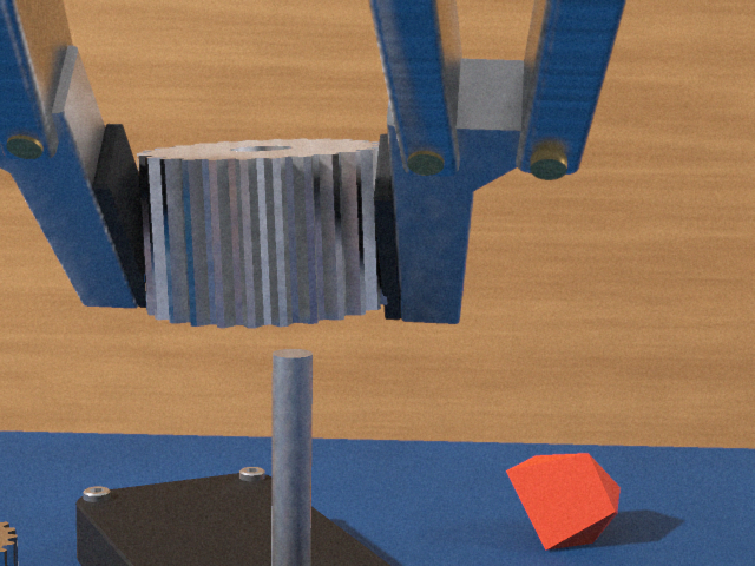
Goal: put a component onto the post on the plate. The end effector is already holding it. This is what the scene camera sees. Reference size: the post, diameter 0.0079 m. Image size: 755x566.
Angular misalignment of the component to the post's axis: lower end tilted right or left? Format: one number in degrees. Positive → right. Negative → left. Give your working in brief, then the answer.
Lower end at x=268, y=303
20 mm back along its center line: x=262, y=170
If it were straight, that would be at x=269, y=170
The difference has a component of 6.8 px left
At about 6.8 px/mm, that's 6.8 / 6.8 = 1.0 mm
Its top leans asin(1.0 / 20) = 3° that way, so its lower end points right
Final answer: 3
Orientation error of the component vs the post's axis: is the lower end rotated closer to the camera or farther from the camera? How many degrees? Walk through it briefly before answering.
Lower end at x=268, y=303
20 mm back along its center line: x=262, y=170
If it were straight, that would be at x=269, y=170
The difference has a component of 0.2 px farther from the camera
At about 0.71 px/mm, that's 0.2 / 0.71 = 0.3 mm
Its top leans asin(0.3 / 20) = 1° that way, so its lower end points closer to the camera
Final answer: Closer, 1°
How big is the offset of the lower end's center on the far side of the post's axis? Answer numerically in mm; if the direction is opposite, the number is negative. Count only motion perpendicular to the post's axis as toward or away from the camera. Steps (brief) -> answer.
Lower end at x=268, y=303, post at x=292, y=353
Gap along the axis ≈ 22.7 mm
Pushed straight on, it lands at x=268, y=449
Its miss has a component of 94.5 px closer to the camera
Scale that way ≈ 1.46 px/mm
Offset = 94.5 / 1.46 = 64.7 mm
Final answer: -64.7
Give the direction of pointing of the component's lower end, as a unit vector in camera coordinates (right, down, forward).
[0.03, 0.98, 0.17]
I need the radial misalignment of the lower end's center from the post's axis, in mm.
64.8 mm
